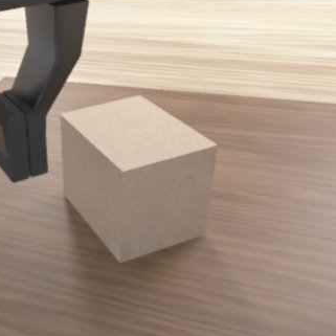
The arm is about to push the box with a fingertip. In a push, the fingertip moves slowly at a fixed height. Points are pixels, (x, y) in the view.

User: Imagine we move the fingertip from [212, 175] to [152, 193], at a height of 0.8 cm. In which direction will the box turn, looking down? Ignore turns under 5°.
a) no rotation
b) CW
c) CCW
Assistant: a
